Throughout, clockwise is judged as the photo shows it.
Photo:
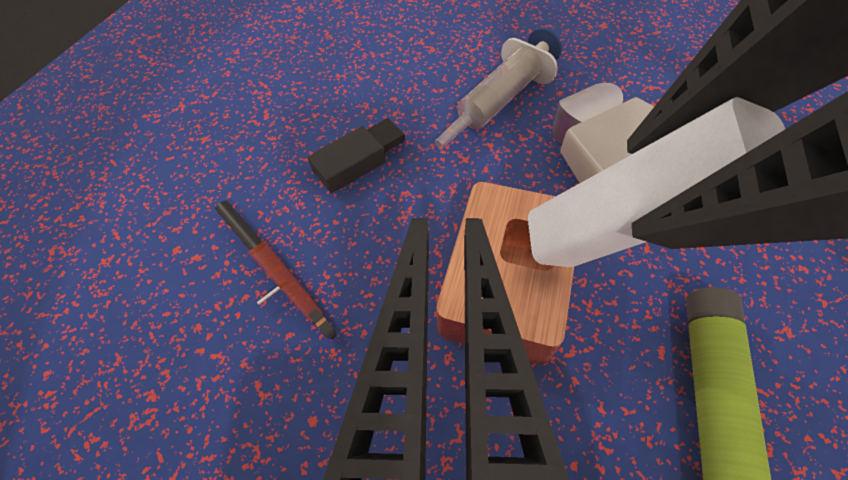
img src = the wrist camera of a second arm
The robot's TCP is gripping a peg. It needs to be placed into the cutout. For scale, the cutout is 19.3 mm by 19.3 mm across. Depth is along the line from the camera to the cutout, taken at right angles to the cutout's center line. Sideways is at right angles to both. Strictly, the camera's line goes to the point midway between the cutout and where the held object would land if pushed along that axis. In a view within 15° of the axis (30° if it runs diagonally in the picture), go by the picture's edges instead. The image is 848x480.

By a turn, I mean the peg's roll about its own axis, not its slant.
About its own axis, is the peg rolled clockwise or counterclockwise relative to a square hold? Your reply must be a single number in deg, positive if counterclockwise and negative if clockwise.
11
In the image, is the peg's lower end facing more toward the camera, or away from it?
Away
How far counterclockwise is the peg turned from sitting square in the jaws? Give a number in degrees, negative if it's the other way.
11
